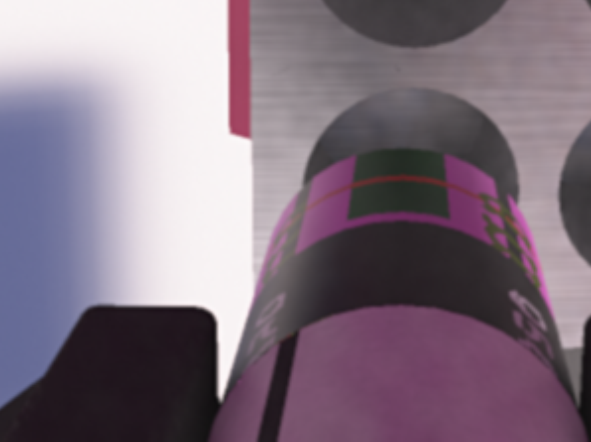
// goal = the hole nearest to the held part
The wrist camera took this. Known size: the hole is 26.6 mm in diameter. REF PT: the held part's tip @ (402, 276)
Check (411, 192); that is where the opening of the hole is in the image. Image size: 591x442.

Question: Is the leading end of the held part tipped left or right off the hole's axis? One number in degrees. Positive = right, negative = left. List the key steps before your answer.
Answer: Leading end at (402, 276)
20 mm back along its center line: (399, 403)
If it were straight, that would be at (414, 399)
The difference has a component of 15.2 px left
At about 13.28 px/mm, that's 15.2 / 13.28 = 1.1 mm
Its back end leans asin(1.1 / 20) = 3° that way, so its leading end points right
Final answer: 3
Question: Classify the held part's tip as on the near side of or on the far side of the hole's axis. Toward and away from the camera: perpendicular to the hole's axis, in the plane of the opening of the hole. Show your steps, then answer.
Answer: Leading end at (402, 276), hole at (411, 192)
Gap along the axis ≈ 26.8 mm
Pushed straight in, it lands at (391, 172)
Its miss has a component of 22.5 px to the near side
Scale that way ≈ 7.81 px/mm
Offset = 22.5 / 7.81 = 2.9 mm
Final answer: Near side
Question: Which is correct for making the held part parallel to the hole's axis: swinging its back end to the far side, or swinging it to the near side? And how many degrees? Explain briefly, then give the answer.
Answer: If it were straight, the held part would be seen about 27° from end-on
It's seen about 28° from end-on
Its back end leans 28 - 27 = 1° to the far side, so its leading end points to the near side
Final answer: 1 degree to the near side
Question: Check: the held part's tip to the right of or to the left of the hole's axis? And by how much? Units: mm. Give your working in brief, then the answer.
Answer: Leading end at (402, 276), hole at (411, 192)
Gap along the axis ≈ 26.8 mm
Pushed straight in, it lands at (391, 172)
Its miss has a component of 17.2 px left
Scale that way ≈ 8.24 px/mm
Offset = 17.2 / 8.24 = 2.1 mm
Final answer: 2.1 mm left
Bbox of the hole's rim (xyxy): [302, 88, 518, 293]
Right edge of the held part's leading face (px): (537, 260)
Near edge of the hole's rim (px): (398, 88)
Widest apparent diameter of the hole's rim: 218 px
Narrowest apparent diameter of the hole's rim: 204 px
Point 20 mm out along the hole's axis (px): (422, 268)
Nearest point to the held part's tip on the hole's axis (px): (427, 300)
